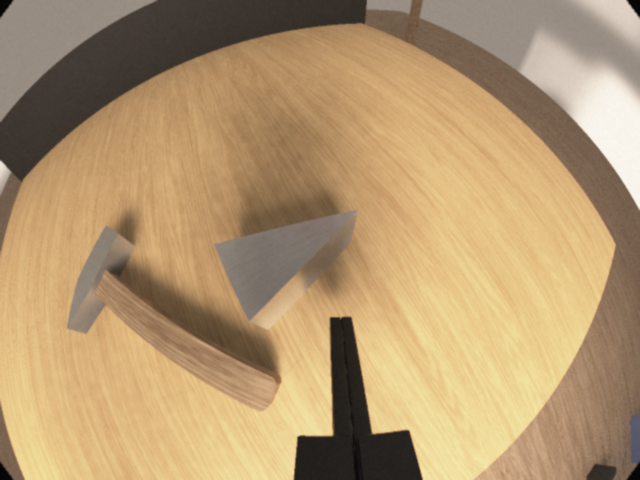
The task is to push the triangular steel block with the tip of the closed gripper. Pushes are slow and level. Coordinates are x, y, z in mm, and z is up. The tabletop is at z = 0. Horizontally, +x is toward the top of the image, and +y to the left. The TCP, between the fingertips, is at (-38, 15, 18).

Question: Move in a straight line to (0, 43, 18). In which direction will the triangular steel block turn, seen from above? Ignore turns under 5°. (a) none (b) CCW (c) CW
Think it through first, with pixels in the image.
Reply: The push goes from (340, 322) to (293, 258).
In the image, it goes mostly up.
The center of mass is at (280, 269).
The push's line passes right of the center of mass.
Pushing up, right of the center of mass, turns it counterclockwise.
Answer: b
